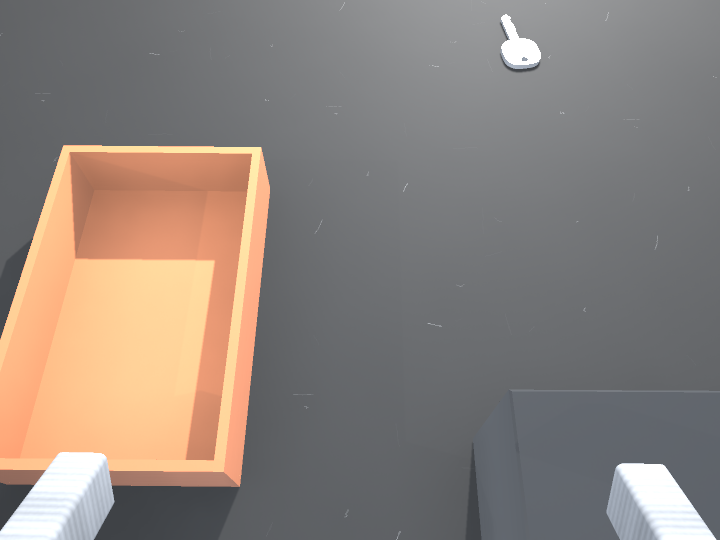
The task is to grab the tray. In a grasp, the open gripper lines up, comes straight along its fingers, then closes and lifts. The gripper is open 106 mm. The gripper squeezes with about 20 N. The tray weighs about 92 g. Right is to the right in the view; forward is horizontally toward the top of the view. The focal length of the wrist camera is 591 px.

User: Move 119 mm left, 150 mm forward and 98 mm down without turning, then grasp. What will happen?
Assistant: It's held firmly, and lifts cleanly.

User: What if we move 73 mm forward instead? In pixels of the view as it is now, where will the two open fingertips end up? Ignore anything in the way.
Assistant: (165, 199) and (555, 206)

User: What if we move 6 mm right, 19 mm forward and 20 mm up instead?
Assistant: (122, 359) and (656, 369)

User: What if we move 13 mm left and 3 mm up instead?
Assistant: (43, 474) and (553, 485)

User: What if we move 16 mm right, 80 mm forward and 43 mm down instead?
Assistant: (251, 257) and (562, 262)
